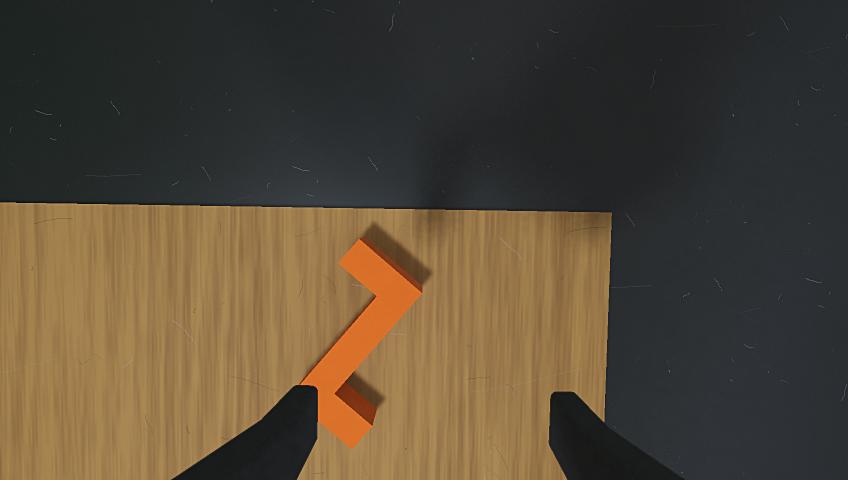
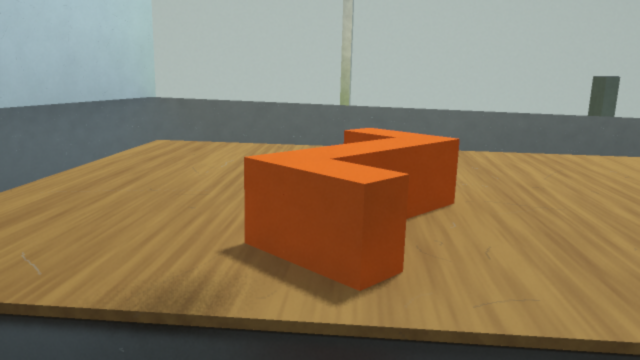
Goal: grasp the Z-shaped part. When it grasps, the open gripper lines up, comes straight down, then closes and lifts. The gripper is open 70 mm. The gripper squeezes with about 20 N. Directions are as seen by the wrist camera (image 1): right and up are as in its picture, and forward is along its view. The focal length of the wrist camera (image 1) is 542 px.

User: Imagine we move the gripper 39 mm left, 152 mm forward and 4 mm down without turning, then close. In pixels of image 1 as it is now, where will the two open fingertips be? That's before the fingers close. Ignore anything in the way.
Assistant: (301, 337) and (421, 340)

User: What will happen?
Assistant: It's held firmly, and lifts cleanly.

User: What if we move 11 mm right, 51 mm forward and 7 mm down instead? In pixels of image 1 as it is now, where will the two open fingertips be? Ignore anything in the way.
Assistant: (371, 389) and (547, 393)

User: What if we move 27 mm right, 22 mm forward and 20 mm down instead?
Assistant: (410, 453) and (614, 458)
